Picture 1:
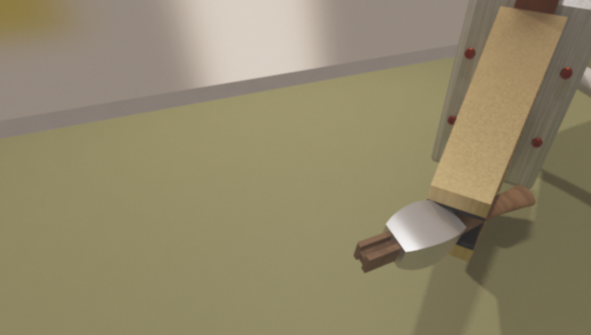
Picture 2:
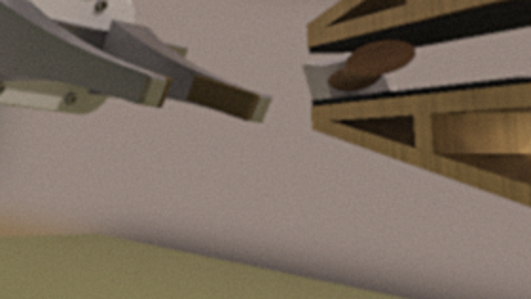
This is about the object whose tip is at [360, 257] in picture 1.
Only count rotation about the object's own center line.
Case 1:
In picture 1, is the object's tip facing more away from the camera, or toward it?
toward

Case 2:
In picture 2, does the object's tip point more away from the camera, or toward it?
away
